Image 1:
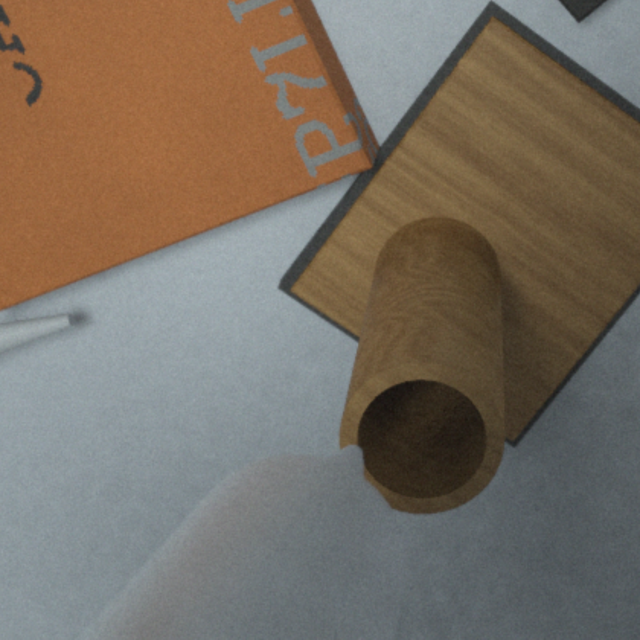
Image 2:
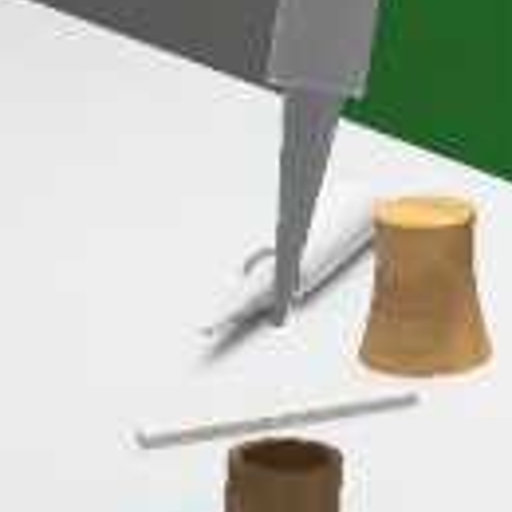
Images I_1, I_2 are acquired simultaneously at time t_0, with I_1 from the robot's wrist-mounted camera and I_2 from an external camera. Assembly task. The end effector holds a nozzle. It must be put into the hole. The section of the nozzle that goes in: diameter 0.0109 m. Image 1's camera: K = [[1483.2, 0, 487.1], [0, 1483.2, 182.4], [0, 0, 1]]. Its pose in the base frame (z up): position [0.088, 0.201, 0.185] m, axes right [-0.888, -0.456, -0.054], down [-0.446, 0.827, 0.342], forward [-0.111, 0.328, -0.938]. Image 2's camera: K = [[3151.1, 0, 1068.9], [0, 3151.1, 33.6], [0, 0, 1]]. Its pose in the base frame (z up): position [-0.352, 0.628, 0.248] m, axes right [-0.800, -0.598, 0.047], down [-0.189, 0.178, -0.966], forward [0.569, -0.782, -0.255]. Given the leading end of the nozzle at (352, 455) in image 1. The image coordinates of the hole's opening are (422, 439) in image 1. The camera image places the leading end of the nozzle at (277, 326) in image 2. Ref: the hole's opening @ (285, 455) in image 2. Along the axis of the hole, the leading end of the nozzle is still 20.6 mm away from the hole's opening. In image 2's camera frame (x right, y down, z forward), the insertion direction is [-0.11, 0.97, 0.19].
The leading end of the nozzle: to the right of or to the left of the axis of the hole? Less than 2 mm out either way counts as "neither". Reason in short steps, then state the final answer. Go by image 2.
Tip at (277, 326), hole at (285, 455)
Gap along the axis ≈ 20.6 mm
Pushed straight in, it lands at (270, 436)
Its miss has a component of 16.8 px to the left
Scale that way ≈ 5.78 px/mm
Offset = 16.8 / 5.78 = 2.9 mm
Final answer: Left
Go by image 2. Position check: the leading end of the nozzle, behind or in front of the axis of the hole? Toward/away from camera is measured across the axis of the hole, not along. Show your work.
Image 2: tip at (277, 326), hole at (285, 455)
Image 1: tip at (352, 455), hole at (422, 439)
Let g be the gap along the axis, d the offset away from image 2's camera, and s the offset to the right in image 2
s ≈ -2.9 mm
In image 2 it looks 22.8 mm out along the axis: 0.94 g + 0.34 d = 22.8
In image 1 it looks 2.3 mm out along the axis: 0.43 g - 0.8 d - 0.42 s = 2.3
Solving: g = 20.7 mm, d = 9.8 mm
Final answer: Behind
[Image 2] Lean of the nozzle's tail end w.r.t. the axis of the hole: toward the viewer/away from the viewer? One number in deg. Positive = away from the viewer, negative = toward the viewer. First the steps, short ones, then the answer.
If it were straight, the nozzle would be seen about 73° from end-on
It's seen about 87° from end-on
Its tail end leans 87 - 73 = 14° away from the viewer, so its tip points toward the viewer
Final answer: 14
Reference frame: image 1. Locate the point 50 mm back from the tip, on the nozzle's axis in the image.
(282, 591)
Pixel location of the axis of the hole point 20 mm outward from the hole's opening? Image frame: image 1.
(414, 521)
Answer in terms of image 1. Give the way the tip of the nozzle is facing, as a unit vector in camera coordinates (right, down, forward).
[0.01, -0.01, 1.00]
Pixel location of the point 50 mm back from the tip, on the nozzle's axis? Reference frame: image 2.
(321, 49)
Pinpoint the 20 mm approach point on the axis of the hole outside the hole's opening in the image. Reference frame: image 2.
(293, 347)
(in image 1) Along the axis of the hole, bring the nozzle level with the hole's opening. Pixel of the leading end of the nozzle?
(367, 377)
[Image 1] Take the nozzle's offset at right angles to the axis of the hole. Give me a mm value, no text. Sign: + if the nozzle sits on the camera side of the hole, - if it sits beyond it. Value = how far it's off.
7.1
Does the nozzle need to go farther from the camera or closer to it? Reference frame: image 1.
Farther from the camera, by 7.1 mm.
